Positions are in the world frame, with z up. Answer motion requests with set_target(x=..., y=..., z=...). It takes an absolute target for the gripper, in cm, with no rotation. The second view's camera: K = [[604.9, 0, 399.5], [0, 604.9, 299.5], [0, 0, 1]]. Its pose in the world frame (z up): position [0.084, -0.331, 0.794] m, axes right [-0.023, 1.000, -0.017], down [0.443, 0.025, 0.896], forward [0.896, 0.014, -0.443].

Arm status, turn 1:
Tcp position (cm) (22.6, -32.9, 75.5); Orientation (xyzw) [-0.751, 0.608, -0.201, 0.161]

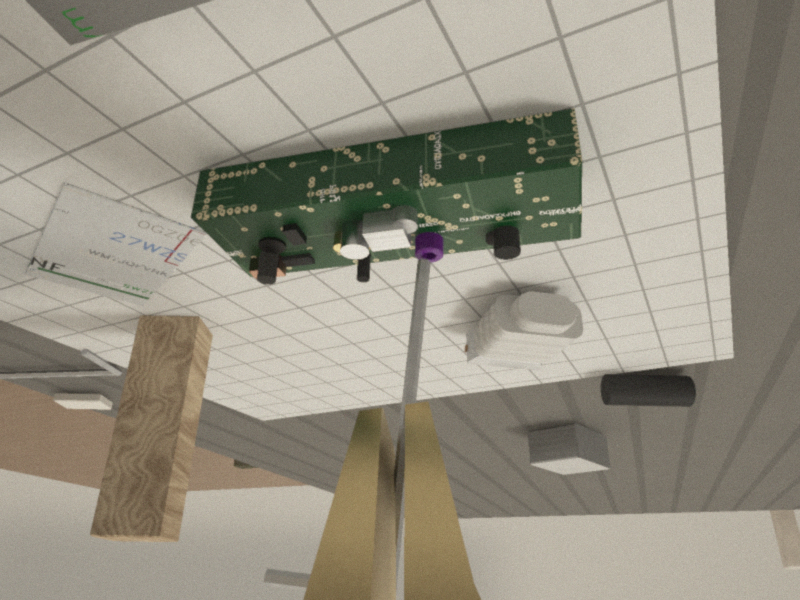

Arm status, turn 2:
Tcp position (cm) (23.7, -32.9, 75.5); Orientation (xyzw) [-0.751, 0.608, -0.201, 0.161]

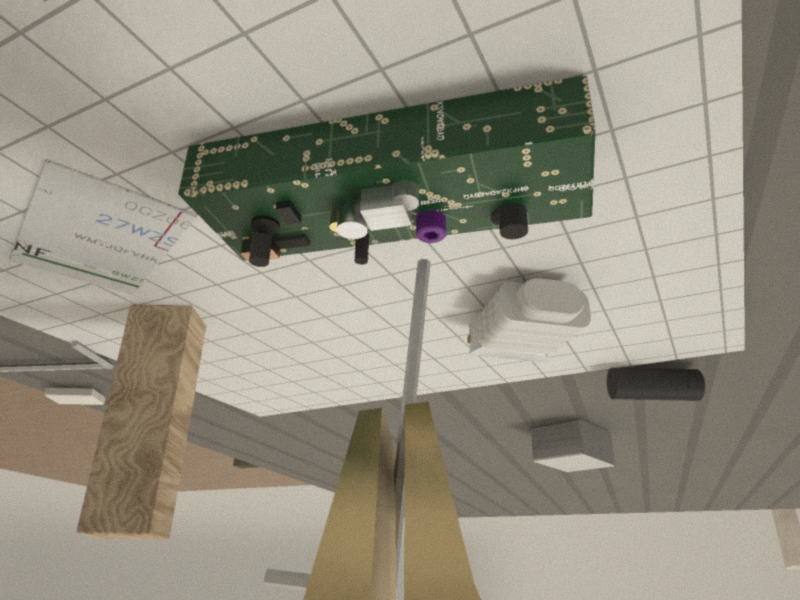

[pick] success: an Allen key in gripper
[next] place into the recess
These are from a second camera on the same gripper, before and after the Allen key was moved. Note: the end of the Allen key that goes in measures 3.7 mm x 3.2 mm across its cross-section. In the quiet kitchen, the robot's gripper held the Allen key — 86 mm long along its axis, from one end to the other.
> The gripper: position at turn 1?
(22.6, -32.9, 75.5)
